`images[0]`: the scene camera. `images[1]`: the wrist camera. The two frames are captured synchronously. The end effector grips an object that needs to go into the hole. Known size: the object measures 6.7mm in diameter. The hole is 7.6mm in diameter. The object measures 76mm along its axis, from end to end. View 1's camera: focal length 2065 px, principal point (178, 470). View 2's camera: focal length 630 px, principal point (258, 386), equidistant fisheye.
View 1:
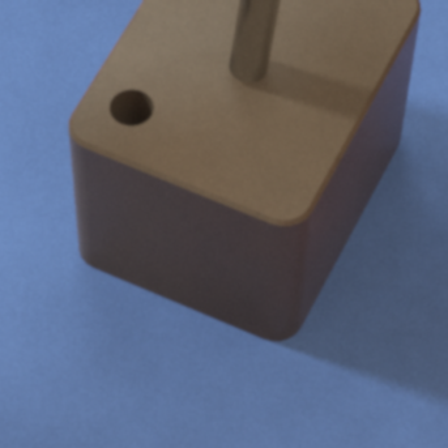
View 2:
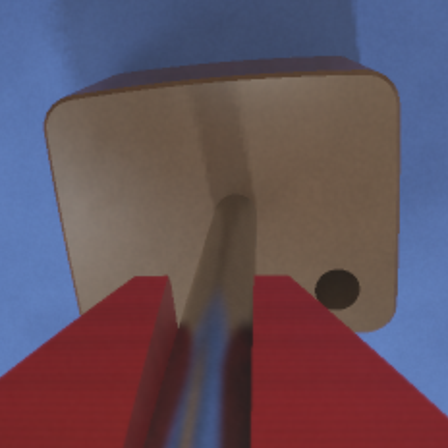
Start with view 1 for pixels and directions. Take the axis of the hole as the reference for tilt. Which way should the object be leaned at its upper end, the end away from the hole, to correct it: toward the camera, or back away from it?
Back away from it

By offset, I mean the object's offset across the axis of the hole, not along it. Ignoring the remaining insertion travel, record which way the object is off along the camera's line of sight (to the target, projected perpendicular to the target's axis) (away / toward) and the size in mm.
Away, 7.9 mm

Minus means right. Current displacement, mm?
-19.9 mm

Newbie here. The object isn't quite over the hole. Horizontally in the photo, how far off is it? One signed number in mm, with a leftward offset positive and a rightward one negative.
-19.9 mm

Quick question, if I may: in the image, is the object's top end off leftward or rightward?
It is off 4° rightward.

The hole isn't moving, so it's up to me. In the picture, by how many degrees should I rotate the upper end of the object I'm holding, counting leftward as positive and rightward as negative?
4°
